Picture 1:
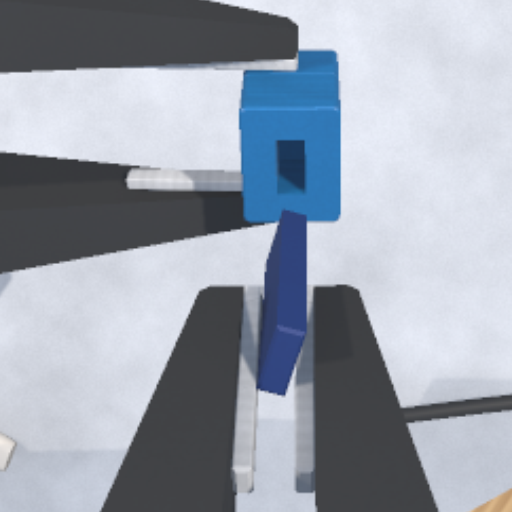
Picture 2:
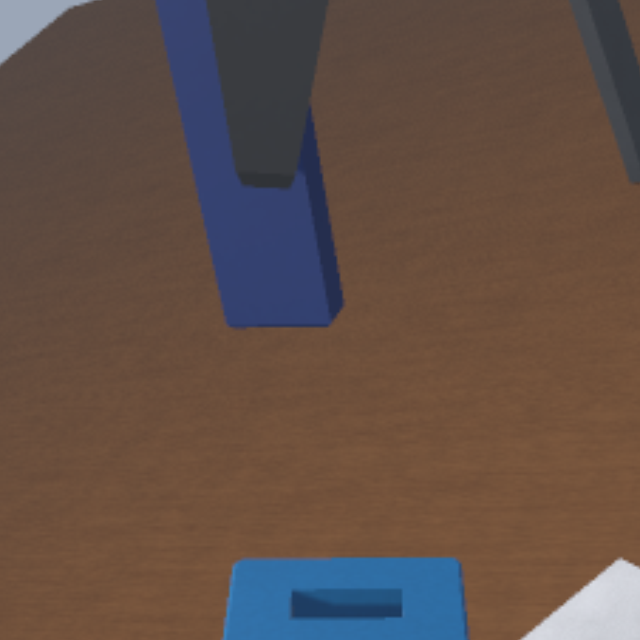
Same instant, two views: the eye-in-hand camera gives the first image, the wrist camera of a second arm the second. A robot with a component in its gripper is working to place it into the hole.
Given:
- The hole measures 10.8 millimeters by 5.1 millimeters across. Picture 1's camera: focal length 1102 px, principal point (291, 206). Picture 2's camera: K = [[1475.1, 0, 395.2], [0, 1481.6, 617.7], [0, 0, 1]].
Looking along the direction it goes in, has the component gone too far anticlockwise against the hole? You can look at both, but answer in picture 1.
No
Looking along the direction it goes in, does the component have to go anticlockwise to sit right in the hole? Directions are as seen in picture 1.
Yes
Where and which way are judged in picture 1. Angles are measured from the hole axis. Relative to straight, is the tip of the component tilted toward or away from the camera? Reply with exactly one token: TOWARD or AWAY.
AWAY
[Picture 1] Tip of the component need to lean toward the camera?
Yes
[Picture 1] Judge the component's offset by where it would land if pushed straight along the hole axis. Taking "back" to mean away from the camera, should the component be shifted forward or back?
back
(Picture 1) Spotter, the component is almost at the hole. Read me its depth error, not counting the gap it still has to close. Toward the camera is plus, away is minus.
+4.5 mm
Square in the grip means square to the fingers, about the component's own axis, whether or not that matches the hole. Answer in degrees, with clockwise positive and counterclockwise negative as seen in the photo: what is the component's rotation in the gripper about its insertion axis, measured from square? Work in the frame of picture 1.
+17°
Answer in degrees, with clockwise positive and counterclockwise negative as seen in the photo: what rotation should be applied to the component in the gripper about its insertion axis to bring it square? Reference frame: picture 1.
-17°
